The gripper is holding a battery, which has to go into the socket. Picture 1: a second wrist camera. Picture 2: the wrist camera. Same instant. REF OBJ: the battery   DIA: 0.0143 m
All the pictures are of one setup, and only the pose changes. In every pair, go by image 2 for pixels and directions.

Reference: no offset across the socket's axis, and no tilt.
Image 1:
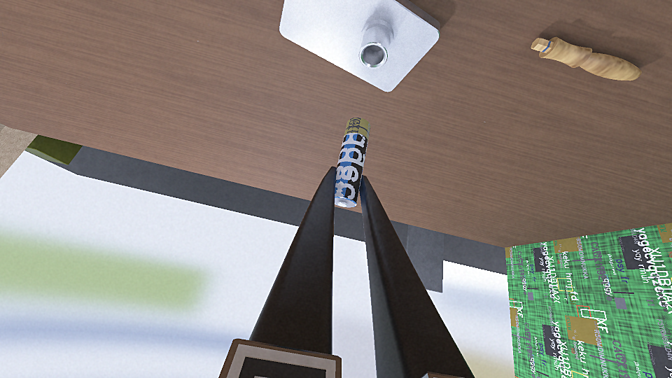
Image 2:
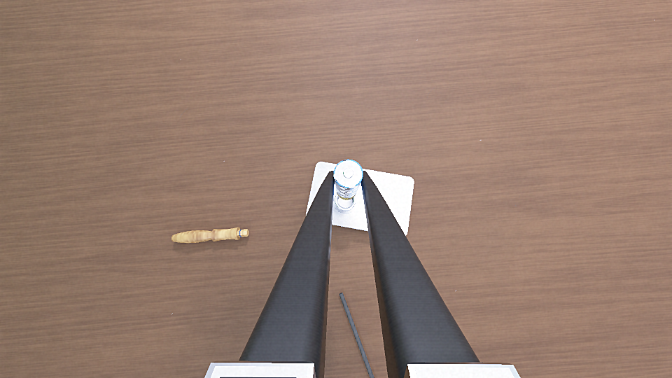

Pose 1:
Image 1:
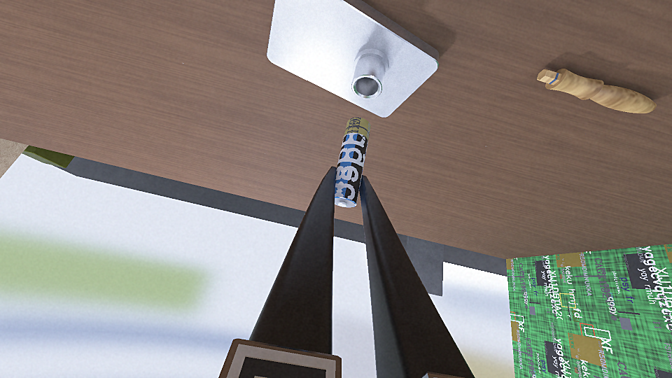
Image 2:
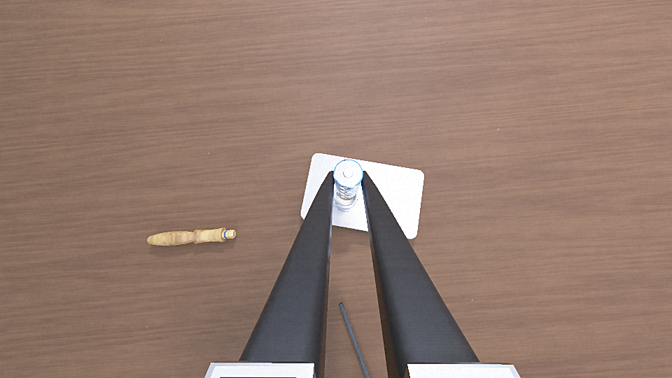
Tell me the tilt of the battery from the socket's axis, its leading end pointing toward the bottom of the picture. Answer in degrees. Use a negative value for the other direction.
0
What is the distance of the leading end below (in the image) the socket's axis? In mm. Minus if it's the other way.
0.0
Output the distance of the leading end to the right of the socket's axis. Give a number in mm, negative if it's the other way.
0.0
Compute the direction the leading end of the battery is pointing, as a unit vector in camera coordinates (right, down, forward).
[0.01, 0.17, 0.99]

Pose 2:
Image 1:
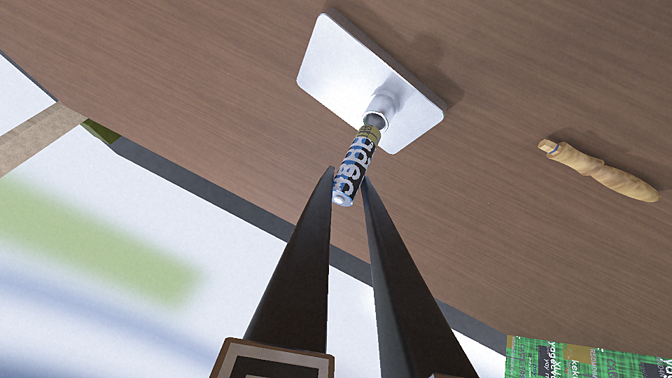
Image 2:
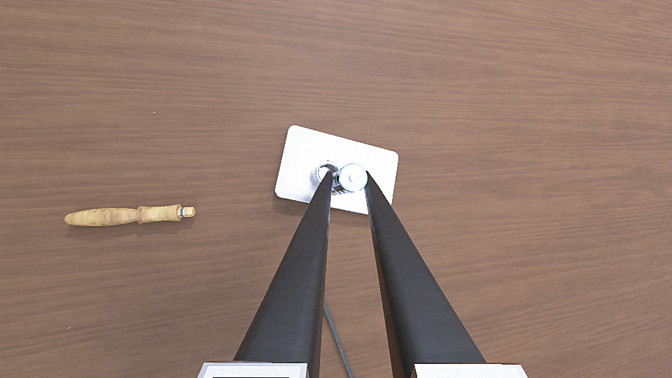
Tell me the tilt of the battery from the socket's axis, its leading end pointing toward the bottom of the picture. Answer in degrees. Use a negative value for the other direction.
-2
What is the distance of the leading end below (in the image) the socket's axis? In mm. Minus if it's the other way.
11.8
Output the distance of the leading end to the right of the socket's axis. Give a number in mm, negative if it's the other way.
-0.2
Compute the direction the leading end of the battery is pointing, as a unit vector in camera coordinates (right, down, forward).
[-0.21, 0.05, 0.98]

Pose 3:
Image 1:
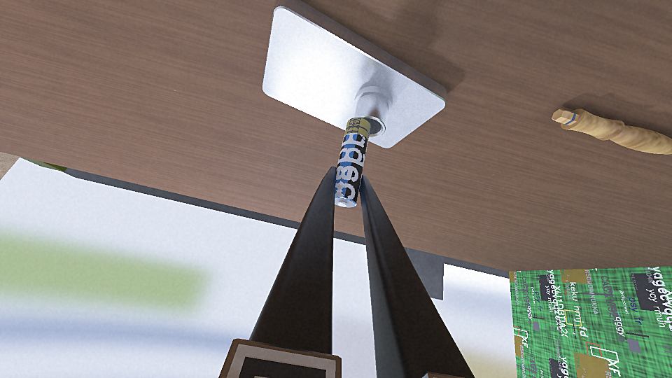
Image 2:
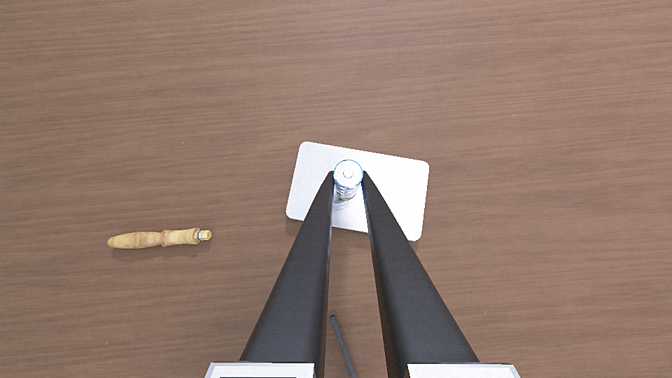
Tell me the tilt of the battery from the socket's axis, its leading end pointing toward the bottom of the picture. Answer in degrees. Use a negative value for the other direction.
0
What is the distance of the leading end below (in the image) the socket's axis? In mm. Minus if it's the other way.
-0.1
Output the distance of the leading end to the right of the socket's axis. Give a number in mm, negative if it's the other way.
6.2
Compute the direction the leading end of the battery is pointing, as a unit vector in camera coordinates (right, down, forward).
[0.01, 0.16, 0.99]

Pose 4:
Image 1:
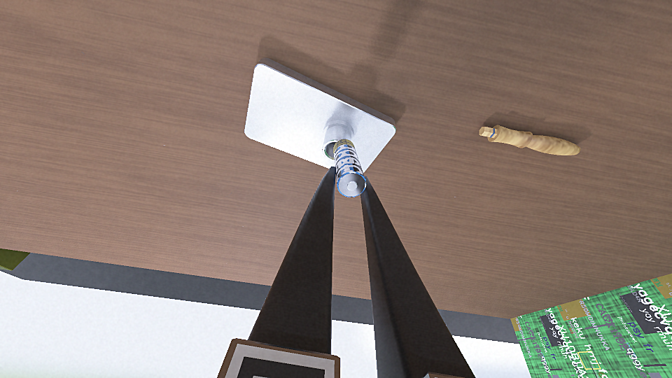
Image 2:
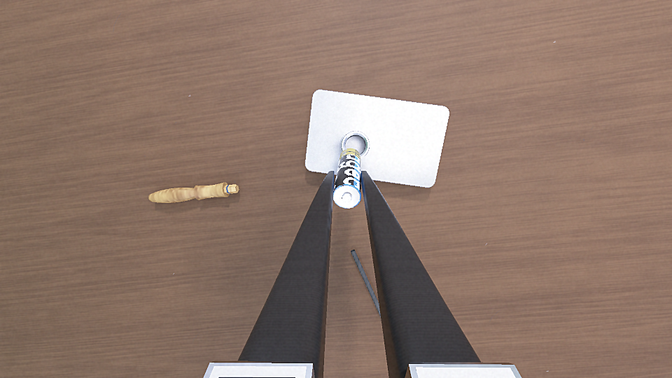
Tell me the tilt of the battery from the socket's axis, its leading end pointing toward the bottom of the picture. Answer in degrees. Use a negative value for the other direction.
-21
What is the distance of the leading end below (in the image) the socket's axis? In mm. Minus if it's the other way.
8.5
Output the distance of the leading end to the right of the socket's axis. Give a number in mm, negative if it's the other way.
-3.6
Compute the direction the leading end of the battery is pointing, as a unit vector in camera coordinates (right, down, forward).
[0.08, -0.51, 0.86]

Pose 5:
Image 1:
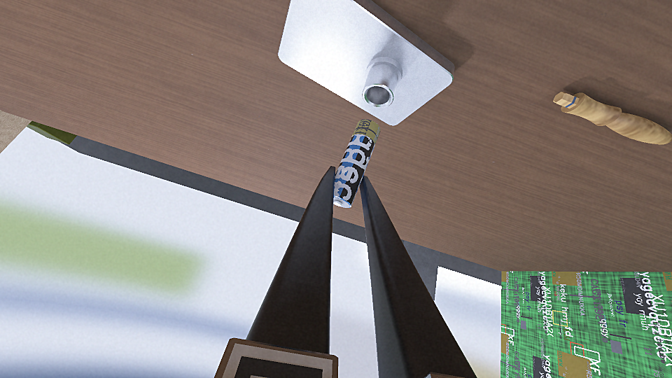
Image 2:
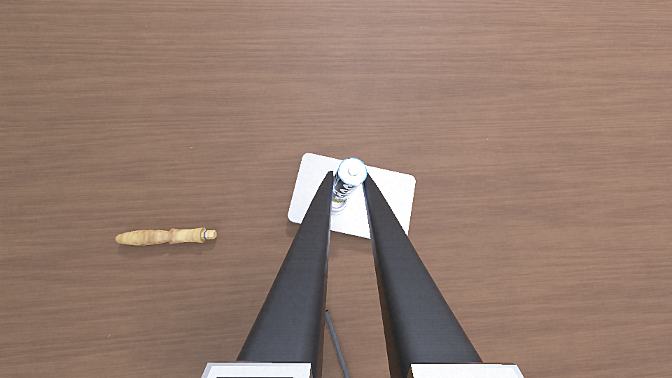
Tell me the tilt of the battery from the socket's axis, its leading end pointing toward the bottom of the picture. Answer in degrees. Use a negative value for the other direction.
2
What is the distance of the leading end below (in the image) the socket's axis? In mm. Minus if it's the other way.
-0.1
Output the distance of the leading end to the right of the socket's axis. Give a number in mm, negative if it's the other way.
0.0
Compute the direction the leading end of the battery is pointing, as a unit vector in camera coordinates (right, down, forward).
[-0.15, 0.22, 0.96]
